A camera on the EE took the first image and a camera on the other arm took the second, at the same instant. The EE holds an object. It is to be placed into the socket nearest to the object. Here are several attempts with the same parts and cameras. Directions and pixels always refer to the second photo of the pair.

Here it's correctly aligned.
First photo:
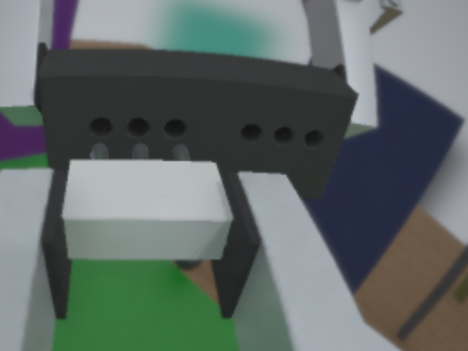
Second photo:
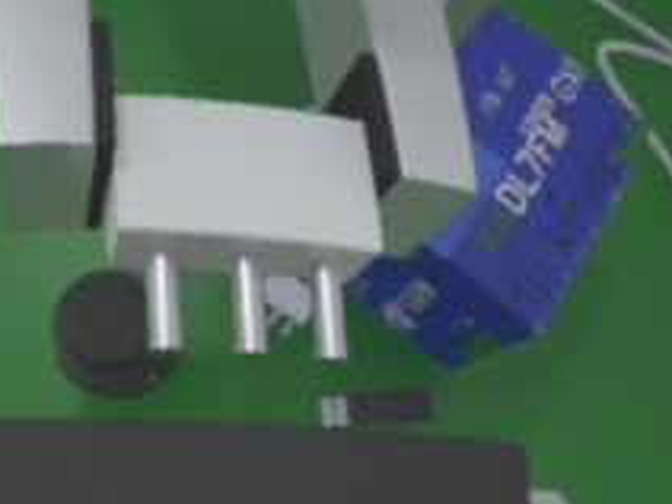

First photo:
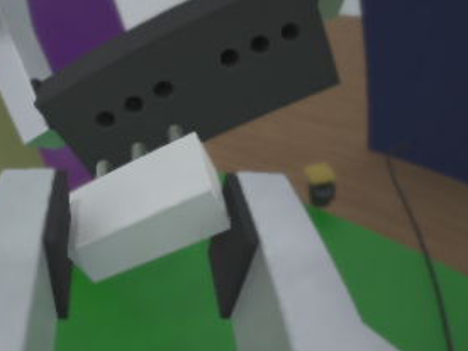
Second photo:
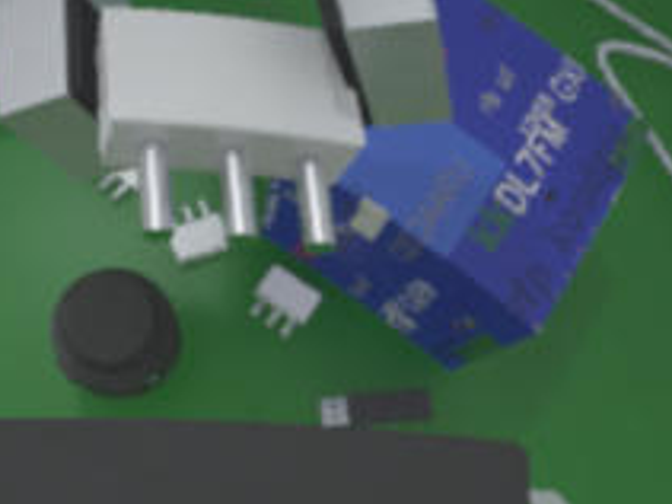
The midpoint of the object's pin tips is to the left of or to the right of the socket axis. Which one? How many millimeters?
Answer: Left, 0.1 mm
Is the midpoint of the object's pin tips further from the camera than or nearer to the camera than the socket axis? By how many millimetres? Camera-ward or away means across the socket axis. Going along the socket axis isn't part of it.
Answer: Nearer, 0.5 mm

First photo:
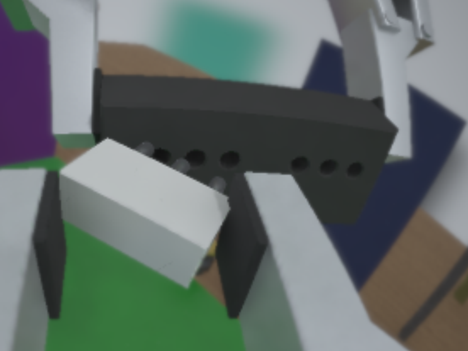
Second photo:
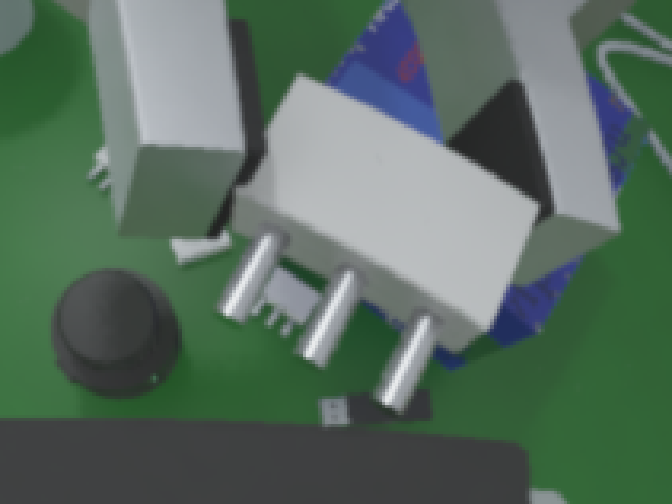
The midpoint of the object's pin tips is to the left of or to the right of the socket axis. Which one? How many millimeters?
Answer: Right, 5.1 mm
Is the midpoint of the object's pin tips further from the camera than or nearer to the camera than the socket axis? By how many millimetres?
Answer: Nearer, 1.8 mm
